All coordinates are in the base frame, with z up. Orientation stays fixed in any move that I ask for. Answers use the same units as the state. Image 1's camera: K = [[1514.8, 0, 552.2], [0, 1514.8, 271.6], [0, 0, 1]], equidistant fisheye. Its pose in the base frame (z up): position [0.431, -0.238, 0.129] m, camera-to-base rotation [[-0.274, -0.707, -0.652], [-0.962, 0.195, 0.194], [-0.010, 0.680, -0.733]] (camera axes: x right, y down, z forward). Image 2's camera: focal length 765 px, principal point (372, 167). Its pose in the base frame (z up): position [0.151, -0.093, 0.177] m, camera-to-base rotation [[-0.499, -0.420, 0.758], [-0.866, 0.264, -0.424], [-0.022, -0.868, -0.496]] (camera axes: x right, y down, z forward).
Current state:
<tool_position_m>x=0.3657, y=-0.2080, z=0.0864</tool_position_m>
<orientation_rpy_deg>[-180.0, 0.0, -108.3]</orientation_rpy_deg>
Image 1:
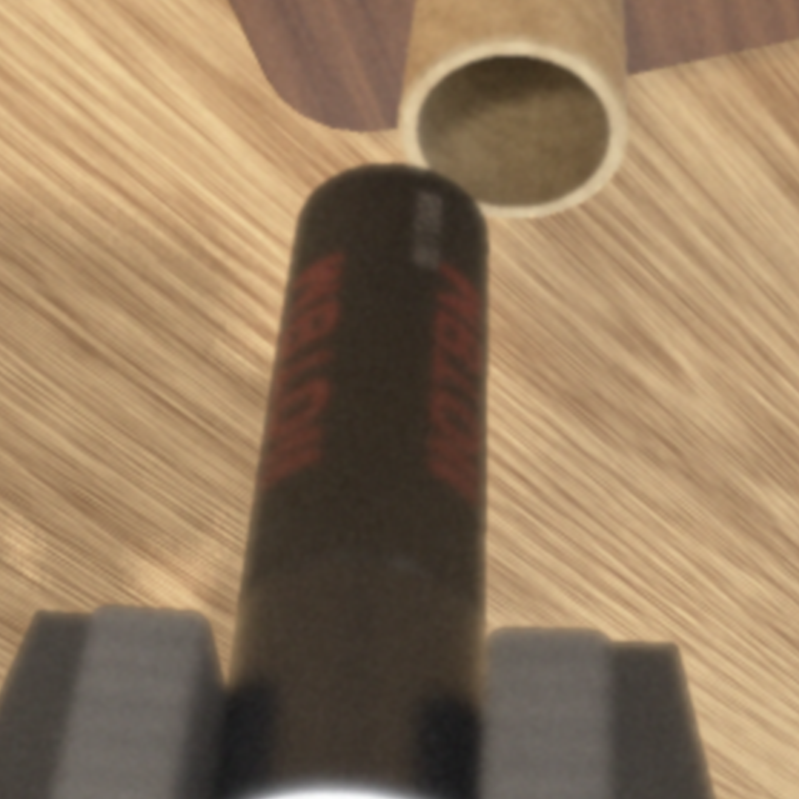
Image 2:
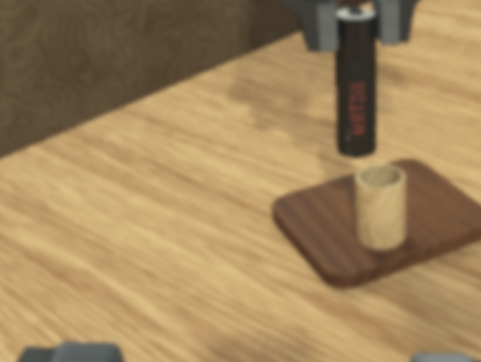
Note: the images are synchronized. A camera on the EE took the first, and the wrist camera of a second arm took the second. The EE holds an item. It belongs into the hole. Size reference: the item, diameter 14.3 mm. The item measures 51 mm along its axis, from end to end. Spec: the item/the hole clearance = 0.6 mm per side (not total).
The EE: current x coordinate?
0.3657 m
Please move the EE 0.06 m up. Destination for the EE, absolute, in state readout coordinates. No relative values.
x=0.3657, y=-0.2080, z=0.1464
